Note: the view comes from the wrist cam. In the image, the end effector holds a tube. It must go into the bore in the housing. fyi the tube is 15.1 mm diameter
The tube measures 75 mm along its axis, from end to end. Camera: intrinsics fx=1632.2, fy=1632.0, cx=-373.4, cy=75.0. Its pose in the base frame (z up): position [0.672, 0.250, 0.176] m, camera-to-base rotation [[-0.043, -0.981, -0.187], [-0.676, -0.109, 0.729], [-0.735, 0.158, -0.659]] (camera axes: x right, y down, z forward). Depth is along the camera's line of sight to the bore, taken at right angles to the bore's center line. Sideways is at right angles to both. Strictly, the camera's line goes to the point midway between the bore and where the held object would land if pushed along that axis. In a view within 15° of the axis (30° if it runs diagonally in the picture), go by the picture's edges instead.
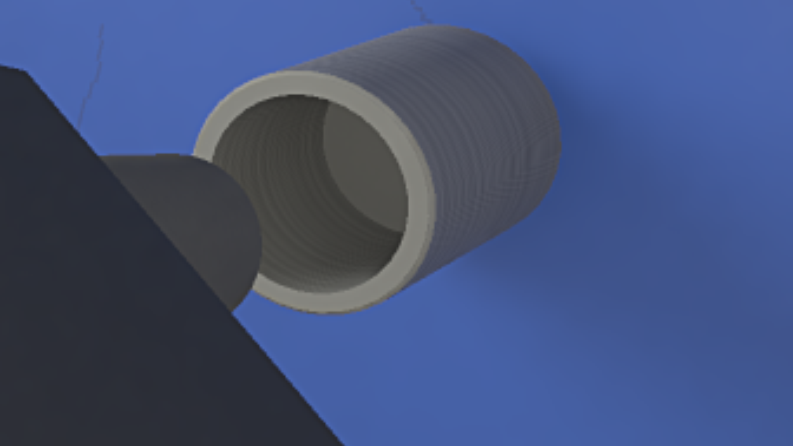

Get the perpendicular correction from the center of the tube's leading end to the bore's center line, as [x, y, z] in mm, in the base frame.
[0.5, -2.3, 0.0]
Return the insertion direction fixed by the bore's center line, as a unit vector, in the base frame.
[0.00, 0.00, -1.00]
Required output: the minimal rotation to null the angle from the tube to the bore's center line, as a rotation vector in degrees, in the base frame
[-3, -11, 0]
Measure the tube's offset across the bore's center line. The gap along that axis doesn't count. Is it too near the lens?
No
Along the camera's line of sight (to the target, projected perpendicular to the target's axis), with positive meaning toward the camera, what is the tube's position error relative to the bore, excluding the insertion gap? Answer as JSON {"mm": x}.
{"mm": -2.2}
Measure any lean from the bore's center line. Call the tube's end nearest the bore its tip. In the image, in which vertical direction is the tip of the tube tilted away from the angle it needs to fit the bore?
Down
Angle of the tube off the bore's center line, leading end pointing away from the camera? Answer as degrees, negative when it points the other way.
8
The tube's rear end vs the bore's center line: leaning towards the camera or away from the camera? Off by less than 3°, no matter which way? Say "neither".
towards
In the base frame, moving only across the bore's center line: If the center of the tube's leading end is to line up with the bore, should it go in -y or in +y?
-y
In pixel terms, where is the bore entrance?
[304, 194]
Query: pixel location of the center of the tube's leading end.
[176, 240]
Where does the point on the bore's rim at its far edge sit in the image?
[221, 230]
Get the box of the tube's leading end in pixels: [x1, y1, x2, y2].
[96, 154, 261, 328]
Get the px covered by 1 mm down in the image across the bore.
11.1
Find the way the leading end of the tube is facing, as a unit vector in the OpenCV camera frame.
[0.70, 0.02, 0.71]
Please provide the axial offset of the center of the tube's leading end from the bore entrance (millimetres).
19.0
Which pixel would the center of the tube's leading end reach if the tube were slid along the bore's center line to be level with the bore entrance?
[279, 195]
